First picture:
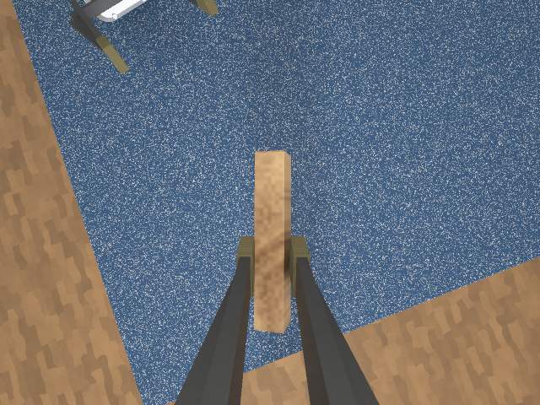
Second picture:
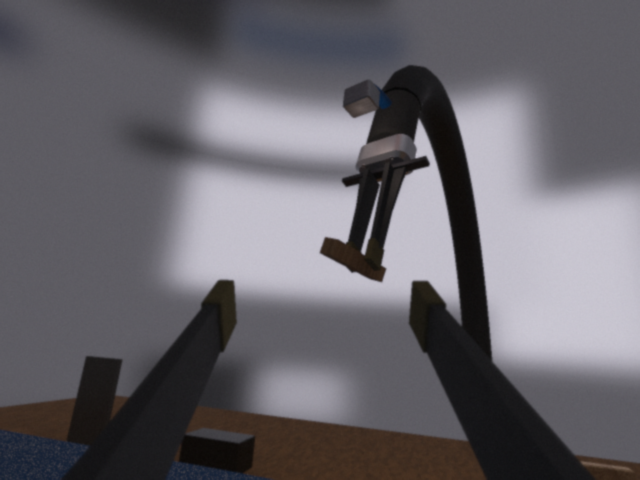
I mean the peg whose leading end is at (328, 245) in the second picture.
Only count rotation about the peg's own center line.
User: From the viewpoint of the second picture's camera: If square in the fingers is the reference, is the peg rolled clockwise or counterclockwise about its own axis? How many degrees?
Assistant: clockwise, 16 degrees
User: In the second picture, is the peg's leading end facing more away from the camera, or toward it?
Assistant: toward
